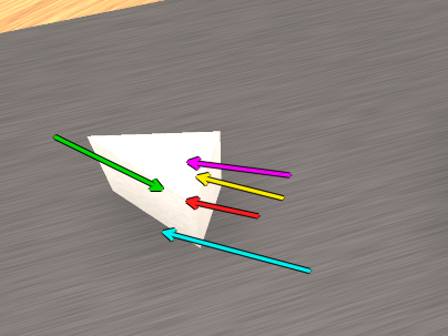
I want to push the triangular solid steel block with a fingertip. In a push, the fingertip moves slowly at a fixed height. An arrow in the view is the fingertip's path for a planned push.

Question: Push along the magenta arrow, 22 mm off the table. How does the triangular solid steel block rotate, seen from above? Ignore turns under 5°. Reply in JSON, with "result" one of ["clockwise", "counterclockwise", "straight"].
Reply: {"result": "counterclockwise"}
